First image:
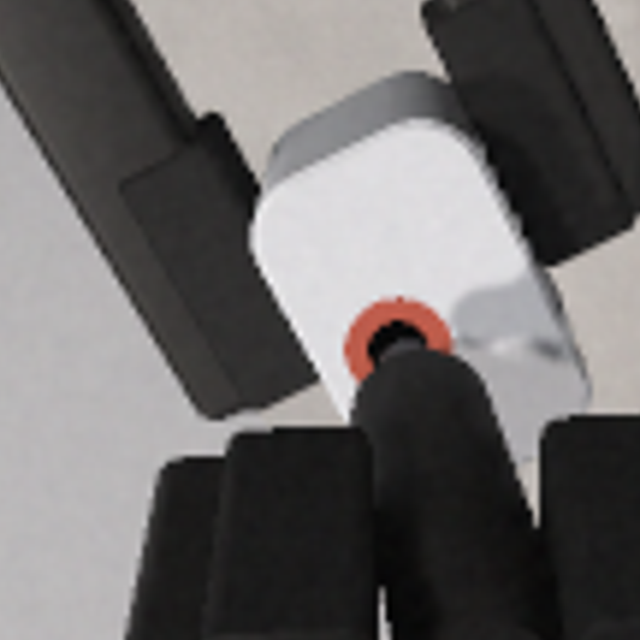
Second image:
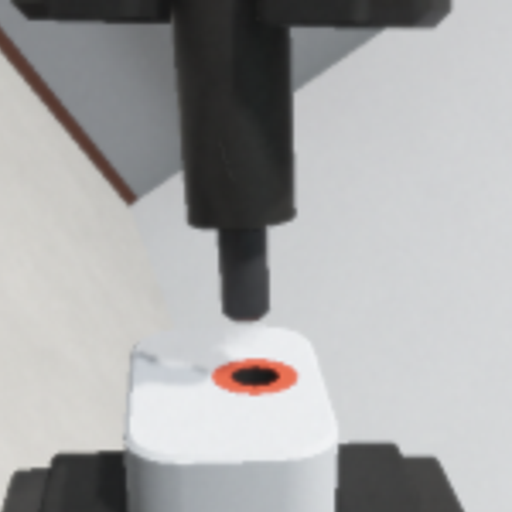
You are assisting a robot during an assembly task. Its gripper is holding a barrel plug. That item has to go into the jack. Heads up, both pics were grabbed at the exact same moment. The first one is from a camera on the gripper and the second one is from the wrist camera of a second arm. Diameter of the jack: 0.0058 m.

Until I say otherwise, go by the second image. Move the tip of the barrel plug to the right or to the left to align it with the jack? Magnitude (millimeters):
Right, 1.0 mm
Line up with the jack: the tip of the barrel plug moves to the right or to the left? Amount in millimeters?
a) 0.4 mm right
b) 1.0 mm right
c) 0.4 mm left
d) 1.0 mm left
b
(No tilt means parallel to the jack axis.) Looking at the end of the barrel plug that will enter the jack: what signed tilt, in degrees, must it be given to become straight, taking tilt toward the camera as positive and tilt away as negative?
-5°
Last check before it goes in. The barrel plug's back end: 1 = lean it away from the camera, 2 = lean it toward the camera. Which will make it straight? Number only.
2
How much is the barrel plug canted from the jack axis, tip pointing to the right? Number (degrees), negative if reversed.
3
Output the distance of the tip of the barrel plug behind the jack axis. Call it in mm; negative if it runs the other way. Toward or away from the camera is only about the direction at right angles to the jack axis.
-0.8
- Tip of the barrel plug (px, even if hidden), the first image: (407, 364)
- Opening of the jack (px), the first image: (398, 349)
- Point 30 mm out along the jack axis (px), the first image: (405, 470)
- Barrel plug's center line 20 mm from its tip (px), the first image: (433, 460)
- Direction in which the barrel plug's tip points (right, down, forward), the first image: [-0.11, -0.44, 0.89]
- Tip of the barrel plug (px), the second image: (246, 317)
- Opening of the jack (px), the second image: (255, 376)
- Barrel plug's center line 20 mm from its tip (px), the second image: (236, 132)
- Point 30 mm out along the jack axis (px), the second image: (256, 108)
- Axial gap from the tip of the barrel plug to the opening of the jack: 7.6 mm
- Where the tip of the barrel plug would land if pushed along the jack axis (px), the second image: (246, 379)
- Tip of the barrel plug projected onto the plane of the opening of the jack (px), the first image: (405, 338)
